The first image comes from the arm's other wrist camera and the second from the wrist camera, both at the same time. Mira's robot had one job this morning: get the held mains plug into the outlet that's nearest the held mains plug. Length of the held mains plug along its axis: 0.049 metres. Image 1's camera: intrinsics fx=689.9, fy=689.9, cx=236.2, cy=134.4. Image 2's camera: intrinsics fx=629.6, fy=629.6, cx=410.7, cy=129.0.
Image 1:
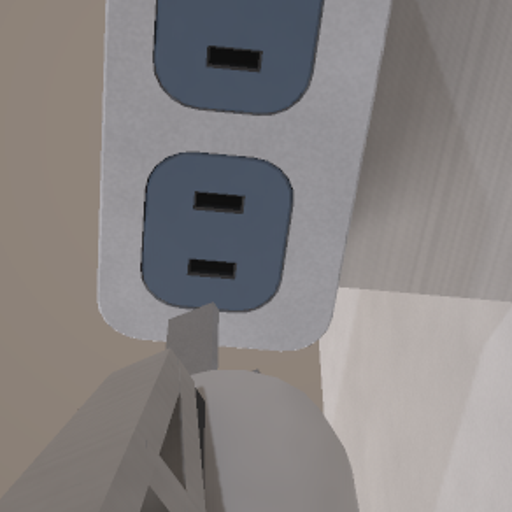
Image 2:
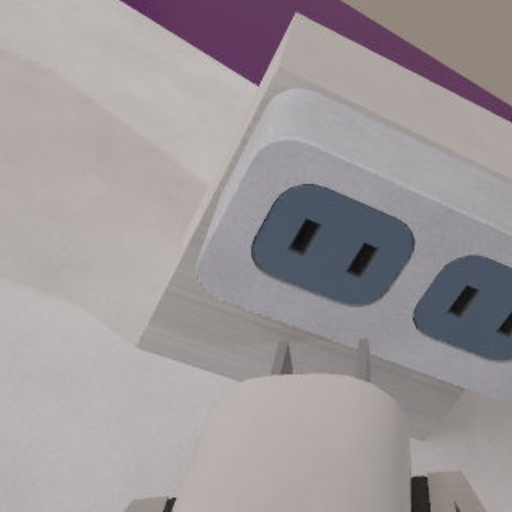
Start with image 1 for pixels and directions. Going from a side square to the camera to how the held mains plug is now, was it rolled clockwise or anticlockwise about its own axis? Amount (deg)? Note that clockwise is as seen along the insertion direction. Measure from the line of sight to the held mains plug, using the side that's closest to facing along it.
28° anticlockwise
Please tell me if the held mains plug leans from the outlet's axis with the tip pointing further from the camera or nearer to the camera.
nearer
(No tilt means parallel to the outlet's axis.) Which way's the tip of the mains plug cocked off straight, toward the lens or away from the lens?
Toward
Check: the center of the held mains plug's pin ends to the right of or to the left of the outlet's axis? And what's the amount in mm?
1.0 mm right
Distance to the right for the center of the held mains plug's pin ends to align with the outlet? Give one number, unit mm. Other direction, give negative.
-1.0
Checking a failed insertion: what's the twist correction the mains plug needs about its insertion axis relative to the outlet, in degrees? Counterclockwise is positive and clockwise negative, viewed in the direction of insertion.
-32°
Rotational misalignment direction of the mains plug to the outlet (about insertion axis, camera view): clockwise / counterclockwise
counterclockwise
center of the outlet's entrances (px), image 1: (215, 236)
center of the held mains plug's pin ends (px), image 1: (217, 346)
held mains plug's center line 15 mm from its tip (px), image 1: (214, 446)
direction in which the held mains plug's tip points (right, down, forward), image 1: [-0.01, -0.46, 0.89]
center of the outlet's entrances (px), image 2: (333, 249)
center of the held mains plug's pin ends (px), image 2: (325, 353)
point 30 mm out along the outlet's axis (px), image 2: (328, 364)
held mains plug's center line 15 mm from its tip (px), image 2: (312, 432)
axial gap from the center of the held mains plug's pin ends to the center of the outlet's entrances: 26.9 mm
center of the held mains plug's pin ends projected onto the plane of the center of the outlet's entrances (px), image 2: (331, 252)
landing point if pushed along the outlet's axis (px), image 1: (221, 237)
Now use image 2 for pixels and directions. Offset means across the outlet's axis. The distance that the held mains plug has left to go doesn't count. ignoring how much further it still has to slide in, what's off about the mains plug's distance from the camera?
it's too far
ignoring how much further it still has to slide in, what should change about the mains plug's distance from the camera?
make it closer
